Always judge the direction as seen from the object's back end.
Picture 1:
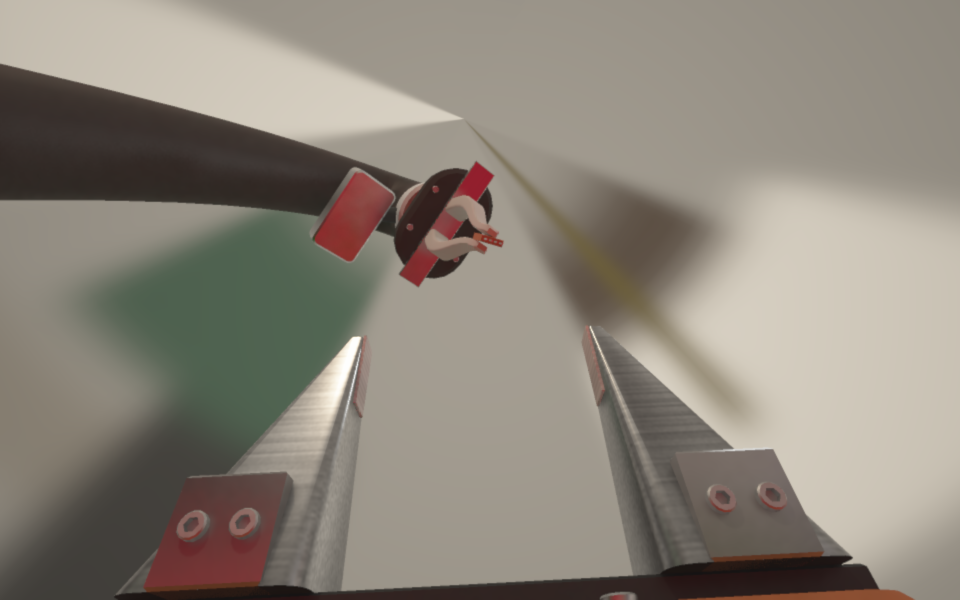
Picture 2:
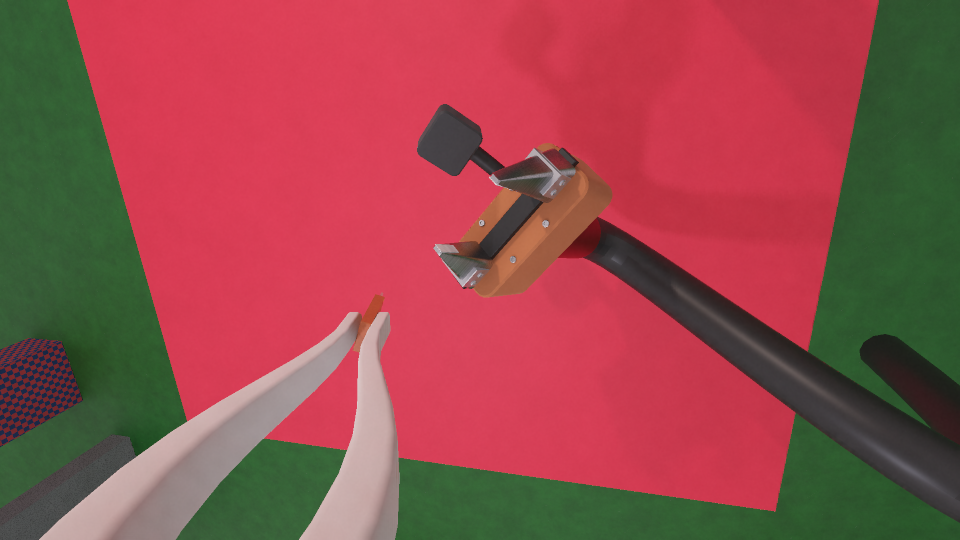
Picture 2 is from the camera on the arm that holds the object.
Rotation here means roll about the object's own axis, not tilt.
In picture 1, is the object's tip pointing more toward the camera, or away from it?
Toward
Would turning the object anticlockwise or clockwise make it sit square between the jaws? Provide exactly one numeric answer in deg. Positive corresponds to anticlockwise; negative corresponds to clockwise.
18.6
